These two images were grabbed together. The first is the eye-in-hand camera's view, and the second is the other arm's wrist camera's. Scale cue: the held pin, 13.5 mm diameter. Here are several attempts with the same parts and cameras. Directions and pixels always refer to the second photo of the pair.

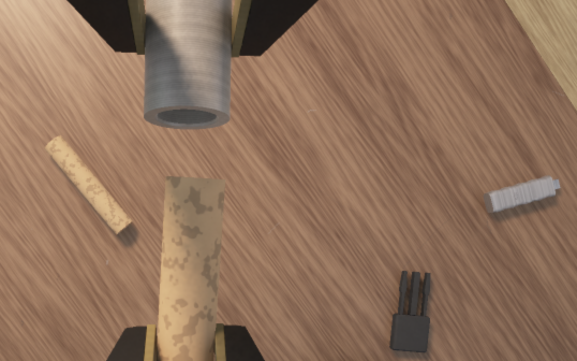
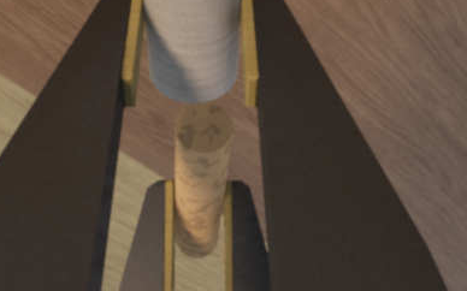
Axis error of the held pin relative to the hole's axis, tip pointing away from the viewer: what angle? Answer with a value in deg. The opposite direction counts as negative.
-9

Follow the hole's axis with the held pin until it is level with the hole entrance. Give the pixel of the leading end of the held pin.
(203, 84)

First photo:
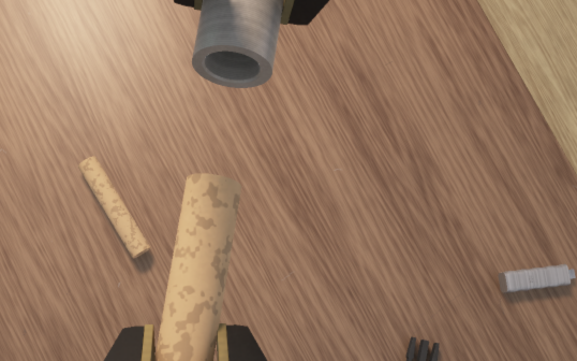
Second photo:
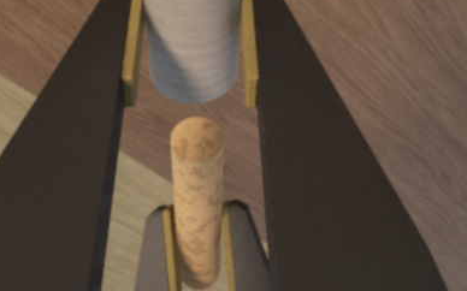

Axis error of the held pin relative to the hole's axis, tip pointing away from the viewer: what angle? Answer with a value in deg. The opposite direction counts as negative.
-2

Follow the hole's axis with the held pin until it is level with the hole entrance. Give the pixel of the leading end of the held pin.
(195, 61)

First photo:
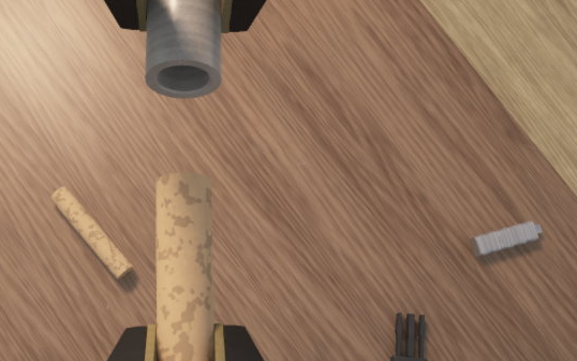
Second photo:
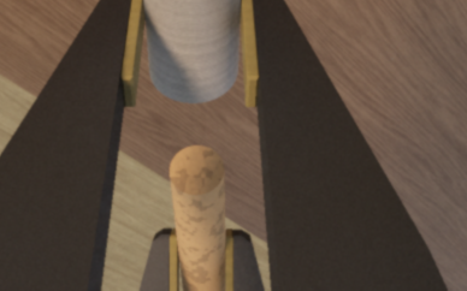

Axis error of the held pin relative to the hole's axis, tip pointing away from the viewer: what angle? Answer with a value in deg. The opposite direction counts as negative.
-2

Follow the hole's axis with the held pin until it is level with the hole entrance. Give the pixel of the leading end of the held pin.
(195, 89)

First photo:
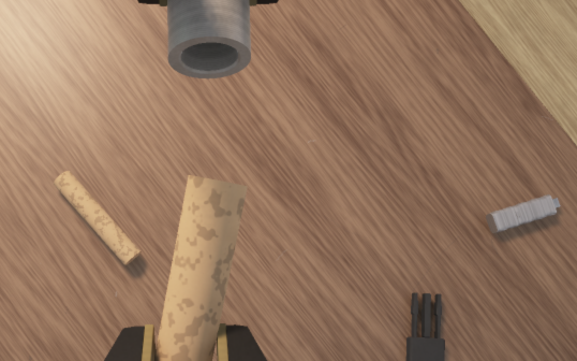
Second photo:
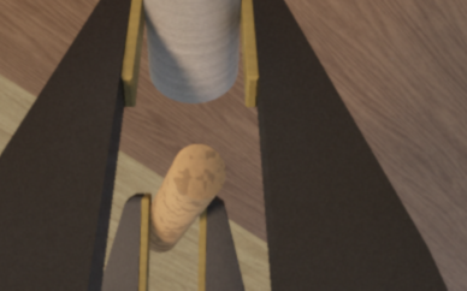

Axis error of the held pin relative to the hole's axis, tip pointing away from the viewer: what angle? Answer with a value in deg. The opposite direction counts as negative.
-18

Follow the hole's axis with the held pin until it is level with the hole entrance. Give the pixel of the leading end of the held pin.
(198, 85)

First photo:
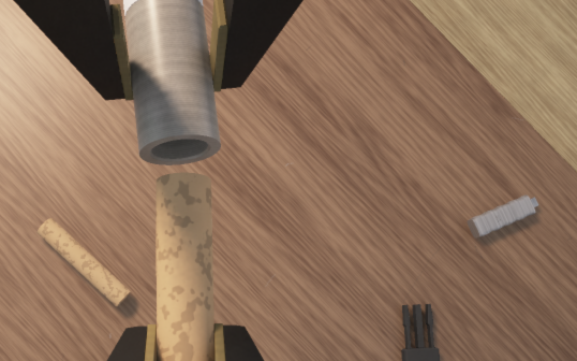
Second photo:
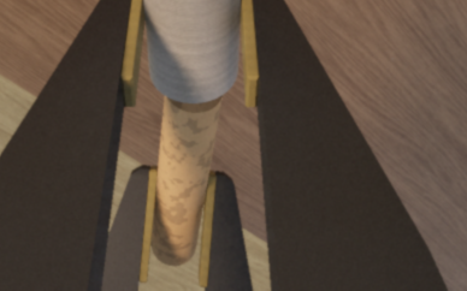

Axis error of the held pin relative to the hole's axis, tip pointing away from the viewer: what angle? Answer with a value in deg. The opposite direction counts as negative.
0

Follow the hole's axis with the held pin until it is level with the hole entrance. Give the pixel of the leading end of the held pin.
(193, 67)

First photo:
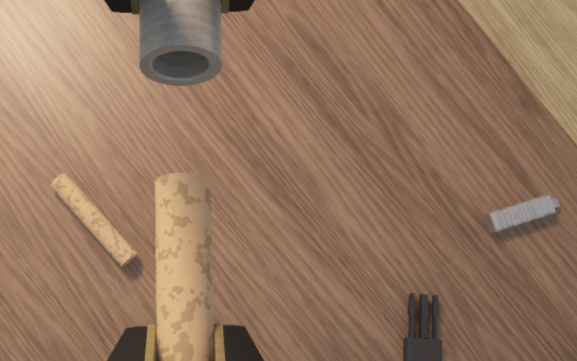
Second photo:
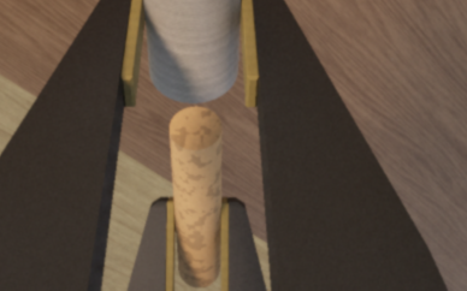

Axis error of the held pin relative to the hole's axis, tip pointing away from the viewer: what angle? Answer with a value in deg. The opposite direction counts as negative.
1

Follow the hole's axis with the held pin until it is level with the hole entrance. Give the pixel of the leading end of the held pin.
(194, 53)
